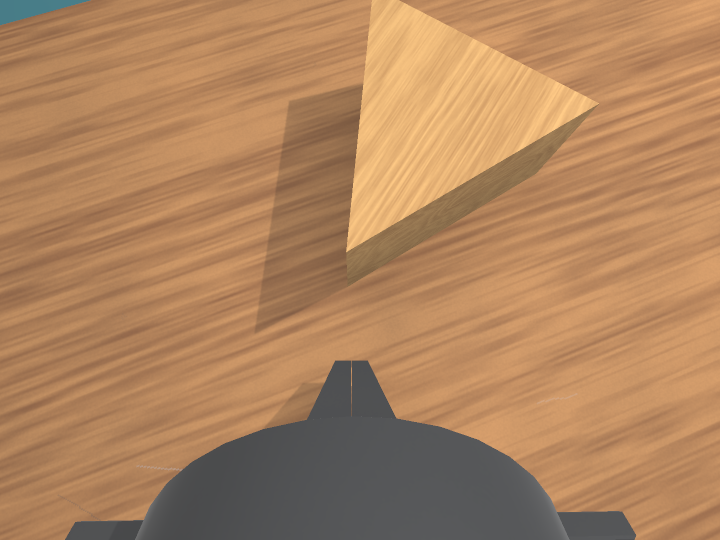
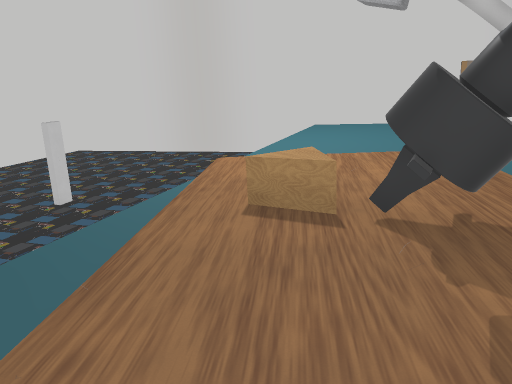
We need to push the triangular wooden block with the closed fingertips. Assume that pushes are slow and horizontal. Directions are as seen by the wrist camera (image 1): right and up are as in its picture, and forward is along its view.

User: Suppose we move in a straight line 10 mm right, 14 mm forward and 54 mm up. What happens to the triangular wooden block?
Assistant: It slides, and turns clockwise by about 25° (seen from above).

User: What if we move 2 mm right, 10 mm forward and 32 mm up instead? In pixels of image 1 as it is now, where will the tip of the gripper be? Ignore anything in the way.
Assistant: (357, 280)
